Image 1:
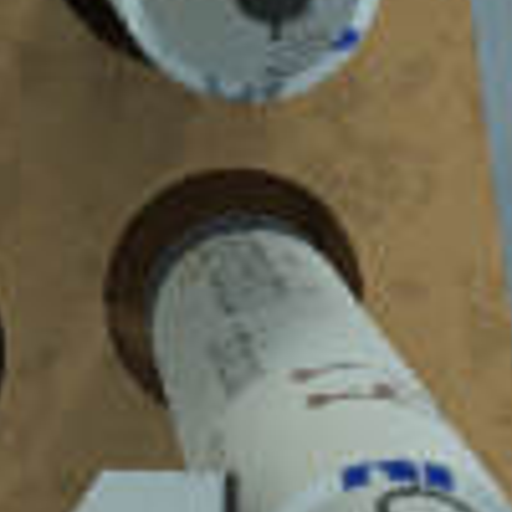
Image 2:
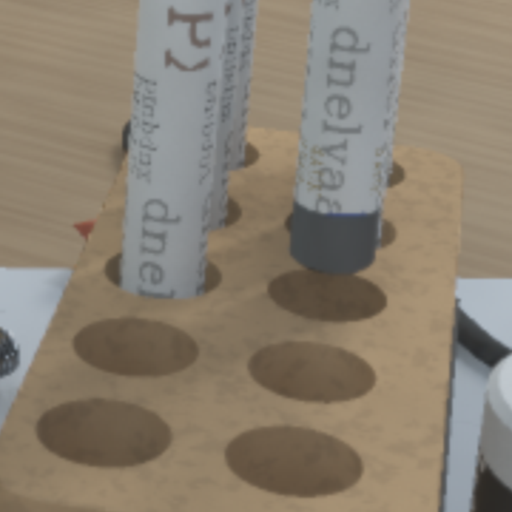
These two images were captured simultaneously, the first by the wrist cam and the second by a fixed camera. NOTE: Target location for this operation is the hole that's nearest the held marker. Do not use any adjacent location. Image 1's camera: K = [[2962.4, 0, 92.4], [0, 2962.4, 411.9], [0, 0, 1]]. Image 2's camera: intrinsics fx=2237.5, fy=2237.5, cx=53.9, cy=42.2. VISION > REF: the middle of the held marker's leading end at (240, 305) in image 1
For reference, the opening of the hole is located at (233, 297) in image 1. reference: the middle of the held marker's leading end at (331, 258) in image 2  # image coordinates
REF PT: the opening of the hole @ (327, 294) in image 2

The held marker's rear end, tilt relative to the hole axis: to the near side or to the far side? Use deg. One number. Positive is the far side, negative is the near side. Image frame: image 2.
0

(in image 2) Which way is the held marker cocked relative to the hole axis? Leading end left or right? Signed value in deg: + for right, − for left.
0

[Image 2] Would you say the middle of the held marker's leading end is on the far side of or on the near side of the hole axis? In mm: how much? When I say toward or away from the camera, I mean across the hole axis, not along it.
0 mm
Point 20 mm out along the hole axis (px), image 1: (251, 332)
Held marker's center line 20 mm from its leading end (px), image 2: (340, 167)
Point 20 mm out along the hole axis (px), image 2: (336, 204)
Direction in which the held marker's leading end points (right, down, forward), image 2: [-0.05, 0.94, 0.34]
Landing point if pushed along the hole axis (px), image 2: (327, 293)
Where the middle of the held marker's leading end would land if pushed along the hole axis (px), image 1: (233, 292)

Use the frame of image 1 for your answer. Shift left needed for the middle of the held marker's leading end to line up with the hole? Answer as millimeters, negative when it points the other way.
0
